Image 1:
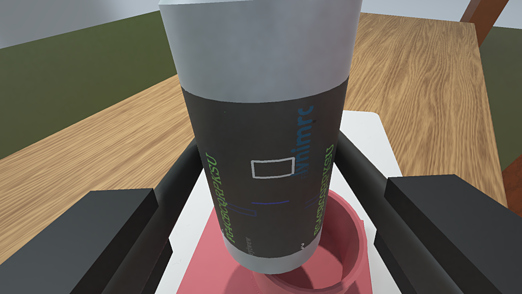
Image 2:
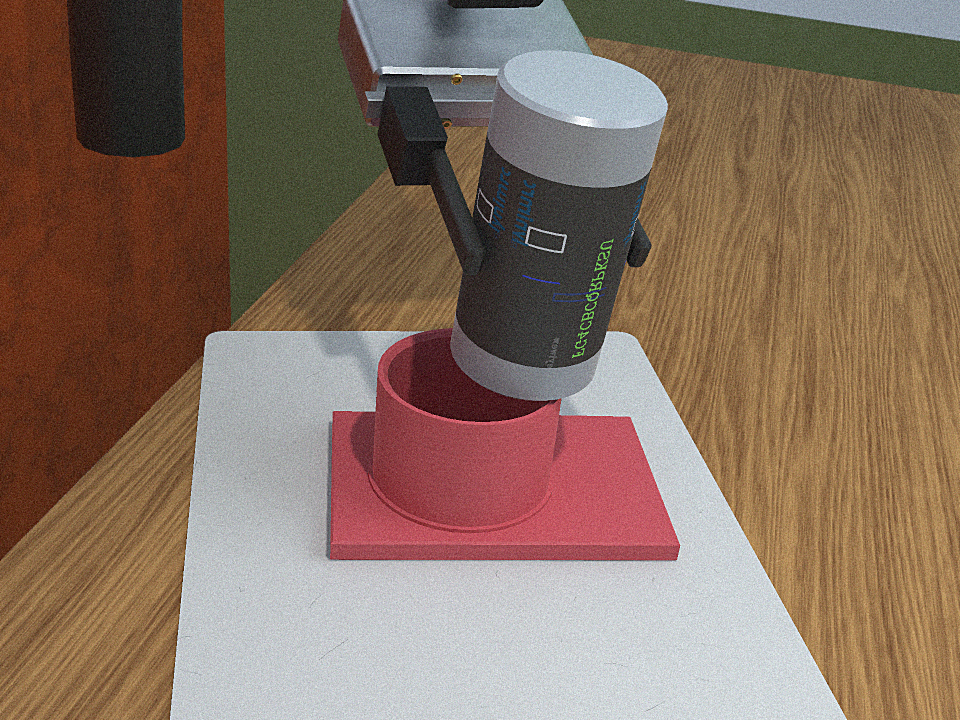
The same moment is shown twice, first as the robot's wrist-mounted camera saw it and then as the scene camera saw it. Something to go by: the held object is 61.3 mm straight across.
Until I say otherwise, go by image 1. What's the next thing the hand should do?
Tilt the held object's top 3° right and 7° closer to the camera, pivoting on its leading end. Move the held object 21.8 mm right and 4.8 mm farther from the camera. Then push it straight in.
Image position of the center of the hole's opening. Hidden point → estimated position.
(305, 228)
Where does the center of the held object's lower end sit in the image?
(271, 225)
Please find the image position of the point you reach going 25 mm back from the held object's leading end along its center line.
(269, 198)
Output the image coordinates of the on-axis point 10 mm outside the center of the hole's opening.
(306, 220)
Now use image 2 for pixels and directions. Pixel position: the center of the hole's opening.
(471, 373)
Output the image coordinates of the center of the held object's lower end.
(522, 357)
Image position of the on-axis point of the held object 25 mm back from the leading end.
(533, 307)
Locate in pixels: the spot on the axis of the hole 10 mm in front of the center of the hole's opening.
(473, 352)
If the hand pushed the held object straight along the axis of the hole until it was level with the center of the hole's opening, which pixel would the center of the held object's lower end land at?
(521, 367)
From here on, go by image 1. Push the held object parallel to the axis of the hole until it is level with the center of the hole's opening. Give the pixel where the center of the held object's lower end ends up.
(271, 229)
